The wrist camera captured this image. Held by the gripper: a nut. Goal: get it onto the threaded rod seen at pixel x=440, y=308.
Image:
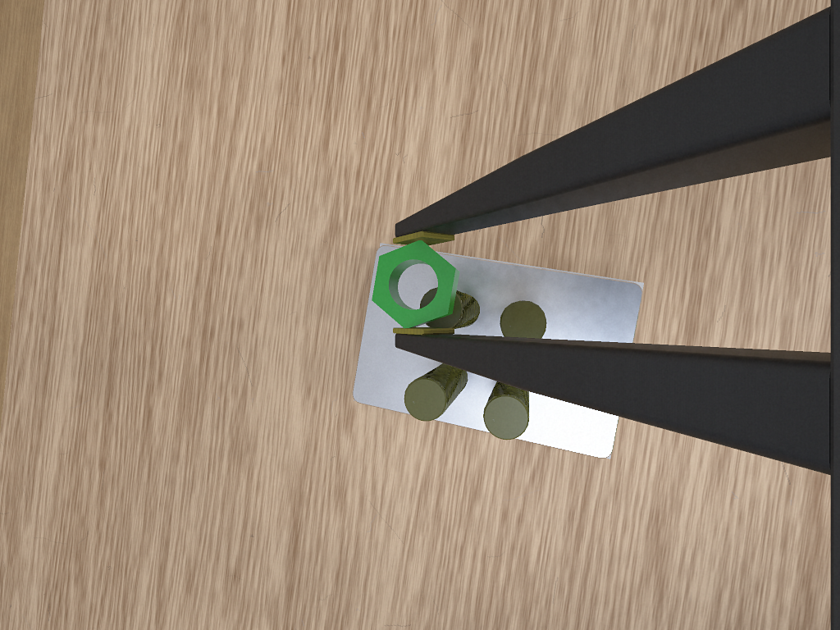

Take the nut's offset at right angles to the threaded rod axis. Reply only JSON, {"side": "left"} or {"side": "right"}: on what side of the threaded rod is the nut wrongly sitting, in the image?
{"side": "left"}
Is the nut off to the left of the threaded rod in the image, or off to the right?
It's off to the left.
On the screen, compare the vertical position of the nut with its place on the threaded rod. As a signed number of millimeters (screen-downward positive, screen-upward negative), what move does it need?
+7.8 mm
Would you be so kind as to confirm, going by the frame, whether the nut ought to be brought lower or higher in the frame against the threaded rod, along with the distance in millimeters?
Lower, 7.8 mm
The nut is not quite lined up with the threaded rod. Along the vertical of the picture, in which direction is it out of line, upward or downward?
Upward
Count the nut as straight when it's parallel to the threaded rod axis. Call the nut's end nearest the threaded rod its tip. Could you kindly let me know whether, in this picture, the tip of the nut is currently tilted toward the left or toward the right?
The tip is tilted toward the left.
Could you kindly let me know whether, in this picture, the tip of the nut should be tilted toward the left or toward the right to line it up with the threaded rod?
The tip should be tilted toward the right.
